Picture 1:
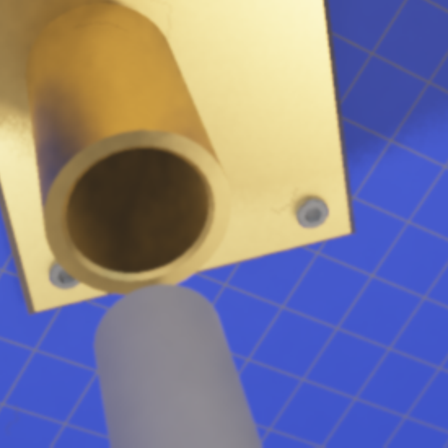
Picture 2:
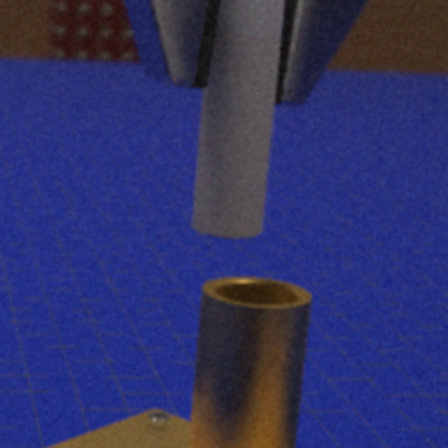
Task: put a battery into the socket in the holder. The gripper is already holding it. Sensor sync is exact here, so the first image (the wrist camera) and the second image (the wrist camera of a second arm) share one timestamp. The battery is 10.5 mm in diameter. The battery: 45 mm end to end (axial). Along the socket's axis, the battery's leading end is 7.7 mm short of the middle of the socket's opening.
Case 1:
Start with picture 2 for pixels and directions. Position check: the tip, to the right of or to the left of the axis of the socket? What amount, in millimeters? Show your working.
Tip at (226, 231), socket at (256, 291)
Gap along the axis ≈ 7.7 mm
Pushed straight in, it lands at (222, 280)
Its miss has a component of 35.3 px left
Scale that way ≈ 6.72 px/mm
Offset = 35.3 / 6.72 = 5.3 mm
Answer: 5.3 mm left
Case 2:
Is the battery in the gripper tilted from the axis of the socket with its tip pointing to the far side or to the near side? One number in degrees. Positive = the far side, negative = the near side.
0
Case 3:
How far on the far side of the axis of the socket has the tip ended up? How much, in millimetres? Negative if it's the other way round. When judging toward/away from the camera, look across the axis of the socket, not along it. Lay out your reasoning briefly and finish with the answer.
Picture 2: tip at (226, 231), socket at (256, 291)
Picture 1: tip at (157, 336), socket at (139, 214)
Let g be the gap along the axis, d the offset away from picture 2's camera, and s the offset to the right in picture 2
s ≈ -5.3 mm
In picture 2 it looks 8.7 mm out along the axis: 0.96 g + 0.27 d = 8.7
In picture 1 it looks -1.1 mm across the axis (right is positive): -0.84 d - 0.54 s = -1.1
Solving: g = 7.7 mm, d = 4.7 mm
Answer: 4.7
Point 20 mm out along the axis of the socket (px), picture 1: (177, 357)
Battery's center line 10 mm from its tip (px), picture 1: (177, 415)
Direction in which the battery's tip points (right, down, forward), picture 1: [-0.23, -0.38, 0.89]
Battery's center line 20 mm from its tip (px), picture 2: (238, 97)
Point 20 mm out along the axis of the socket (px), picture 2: (269, 158)
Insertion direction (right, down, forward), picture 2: [-0.05, 0.96, 0.29]
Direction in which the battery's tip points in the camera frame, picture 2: [-0.05, 0.96, 0.29]
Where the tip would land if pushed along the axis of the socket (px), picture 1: (144, 283)
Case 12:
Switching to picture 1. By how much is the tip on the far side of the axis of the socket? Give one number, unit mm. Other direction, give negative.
7.0
